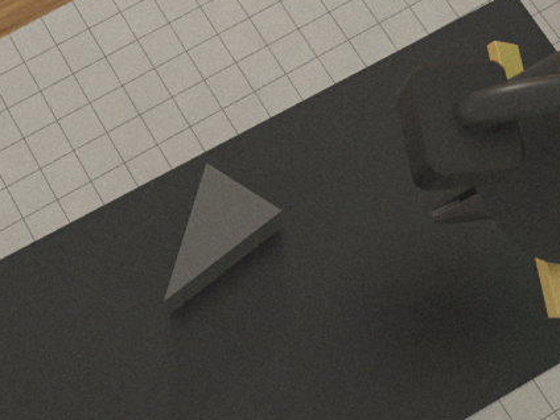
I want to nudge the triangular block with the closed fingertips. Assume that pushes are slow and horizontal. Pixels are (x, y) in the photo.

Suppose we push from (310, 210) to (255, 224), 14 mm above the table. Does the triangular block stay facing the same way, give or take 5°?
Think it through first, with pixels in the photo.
In the photo, it goes mostly left.
The center of mass is at (219, 232).
The push's line passes through the center of mass.
Pushing left, through the center of mass, slides it with almost no turn.
Answer: Yes
